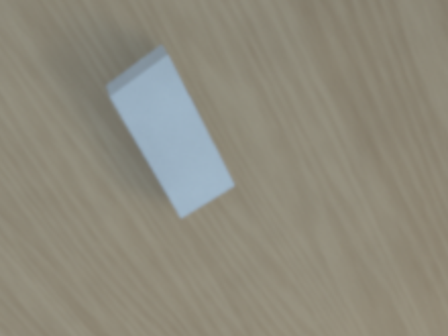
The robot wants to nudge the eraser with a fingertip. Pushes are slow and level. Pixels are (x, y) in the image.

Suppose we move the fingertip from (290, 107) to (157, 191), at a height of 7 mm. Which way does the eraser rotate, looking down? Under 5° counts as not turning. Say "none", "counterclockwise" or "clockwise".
clockwise
